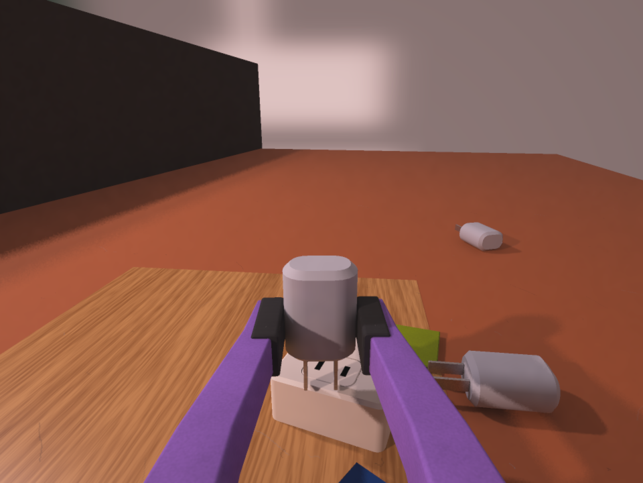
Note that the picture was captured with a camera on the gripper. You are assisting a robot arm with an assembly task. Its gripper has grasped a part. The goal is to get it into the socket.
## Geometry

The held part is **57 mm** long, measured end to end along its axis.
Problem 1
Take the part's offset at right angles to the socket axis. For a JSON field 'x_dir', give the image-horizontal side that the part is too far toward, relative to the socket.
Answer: left
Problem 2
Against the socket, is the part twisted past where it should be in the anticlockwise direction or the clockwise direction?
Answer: anticlockwise
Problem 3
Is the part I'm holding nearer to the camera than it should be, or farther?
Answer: It's nearer than it should be.
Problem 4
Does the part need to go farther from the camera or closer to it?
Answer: Farther from the camera, by 13.9 mm.
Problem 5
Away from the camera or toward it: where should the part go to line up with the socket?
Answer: Away from it
